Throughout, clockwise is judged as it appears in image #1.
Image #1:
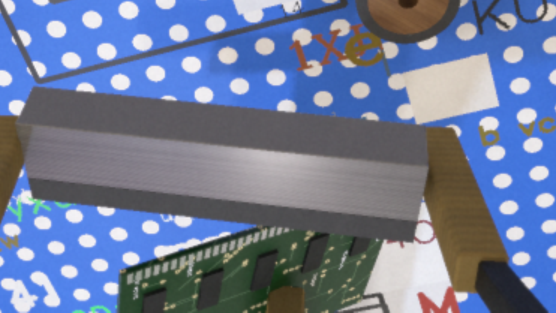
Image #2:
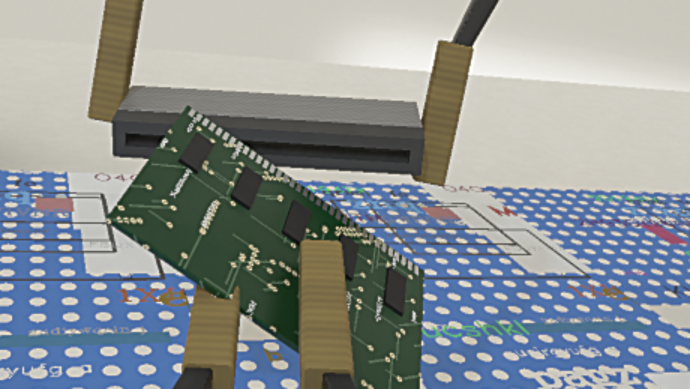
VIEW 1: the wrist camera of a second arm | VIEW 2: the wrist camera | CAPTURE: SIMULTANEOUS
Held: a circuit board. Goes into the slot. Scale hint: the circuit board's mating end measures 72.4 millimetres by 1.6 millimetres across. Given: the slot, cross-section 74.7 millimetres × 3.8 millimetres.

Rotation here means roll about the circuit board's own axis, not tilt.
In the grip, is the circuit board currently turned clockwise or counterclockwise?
Counterclockwise
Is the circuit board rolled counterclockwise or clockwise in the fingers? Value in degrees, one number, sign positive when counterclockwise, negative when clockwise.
+32.0
